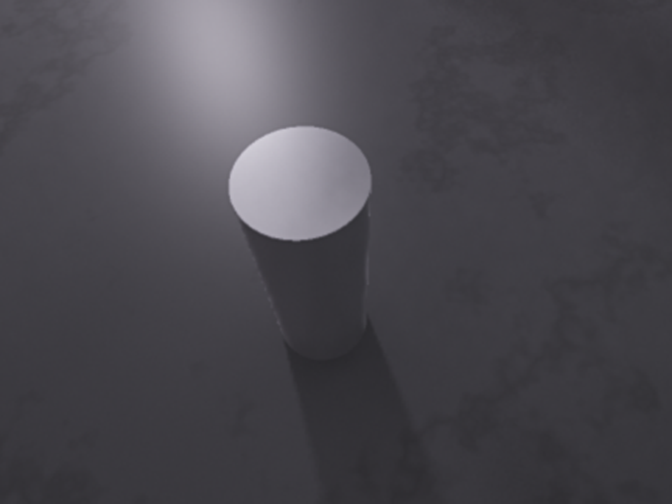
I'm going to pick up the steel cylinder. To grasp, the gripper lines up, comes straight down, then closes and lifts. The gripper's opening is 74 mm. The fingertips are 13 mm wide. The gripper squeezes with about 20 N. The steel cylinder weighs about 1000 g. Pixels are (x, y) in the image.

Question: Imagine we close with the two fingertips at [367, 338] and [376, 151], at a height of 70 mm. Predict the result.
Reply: It slips out as the fingers close.
